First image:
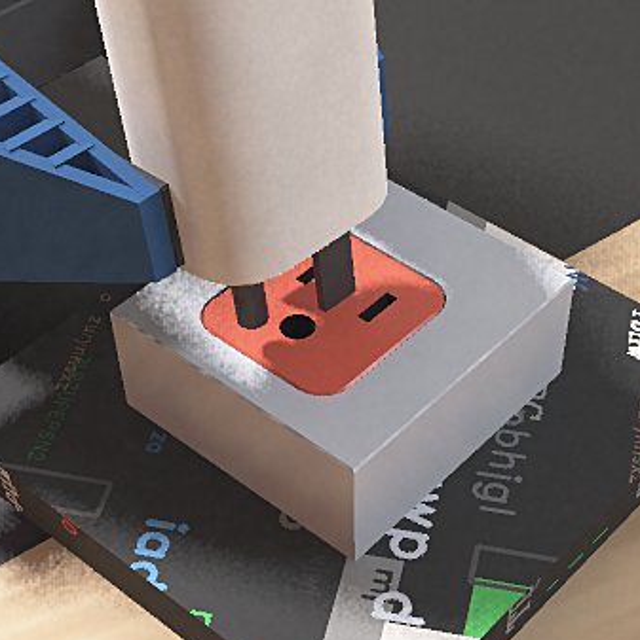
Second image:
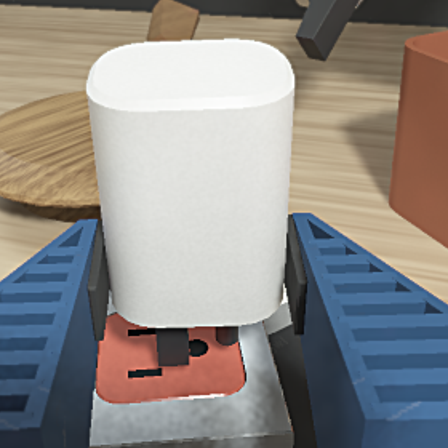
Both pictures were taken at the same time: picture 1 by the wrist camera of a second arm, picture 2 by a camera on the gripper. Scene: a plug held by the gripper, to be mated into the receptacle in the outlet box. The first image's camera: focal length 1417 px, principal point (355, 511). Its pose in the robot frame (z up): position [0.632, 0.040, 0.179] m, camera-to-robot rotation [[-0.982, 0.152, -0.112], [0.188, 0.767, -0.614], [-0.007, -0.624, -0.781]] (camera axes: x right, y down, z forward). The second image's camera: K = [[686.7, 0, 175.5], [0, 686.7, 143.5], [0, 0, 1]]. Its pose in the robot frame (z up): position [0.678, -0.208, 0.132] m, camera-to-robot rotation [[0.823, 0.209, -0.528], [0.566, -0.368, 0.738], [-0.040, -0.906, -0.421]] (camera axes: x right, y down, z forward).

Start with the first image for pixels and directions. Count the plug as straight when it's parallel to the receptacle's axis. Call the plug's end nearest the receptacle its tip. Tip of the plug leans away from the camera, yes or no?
No
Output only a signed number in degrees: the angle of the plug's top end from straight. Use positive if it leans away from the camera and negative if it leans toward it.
4
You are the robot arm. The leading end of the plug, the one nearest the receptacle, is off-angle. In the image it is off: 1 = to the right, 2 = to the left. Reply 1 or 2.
1
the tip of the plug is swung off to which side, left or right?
right
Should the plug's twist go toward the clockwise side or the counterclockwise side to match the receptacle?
counterclockwise
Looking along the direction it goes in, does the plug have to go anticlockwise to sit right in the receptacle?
Yes
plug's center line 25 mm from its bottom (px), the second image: (195, 246)
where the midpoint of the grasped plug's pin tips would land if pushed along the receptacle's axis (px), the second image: (199, 355)
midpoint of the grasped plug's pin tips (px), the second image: (198, 339)
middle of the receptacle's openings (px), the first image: (323, 306)
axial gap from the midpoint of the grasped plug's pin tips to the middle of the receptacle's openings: 4.1 mm
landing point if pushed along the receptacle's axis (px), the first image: (284, 321)
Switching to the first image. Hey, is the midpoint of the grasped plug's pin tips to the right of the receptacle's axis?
no
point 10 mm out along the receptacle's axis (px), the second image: (166, 312)
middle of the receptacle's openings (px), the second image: (168, 349)
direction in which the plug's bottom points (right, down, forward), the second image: [0.04, 0.86, 0.51]
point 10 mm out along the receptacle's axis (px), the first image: (322, 255)
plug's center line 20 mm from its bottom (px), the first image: (265, 187)
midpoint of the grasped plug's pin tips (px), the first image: (282, 301)
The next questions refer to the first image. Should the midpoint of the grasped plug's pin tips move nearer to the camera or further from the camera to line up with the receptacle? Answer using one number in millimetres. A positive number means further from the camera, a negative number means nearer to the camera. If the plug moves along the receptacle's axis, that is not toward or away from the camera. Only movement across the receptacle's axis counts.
3.0
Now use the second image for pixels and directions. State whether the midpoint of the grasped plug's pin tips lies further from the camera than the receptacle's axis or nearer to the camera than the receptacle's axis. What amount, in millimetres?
2.0 mm nearer
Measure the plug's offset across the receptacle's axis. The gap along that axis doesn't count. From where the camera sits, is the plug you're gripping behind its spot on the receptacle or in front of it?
In front
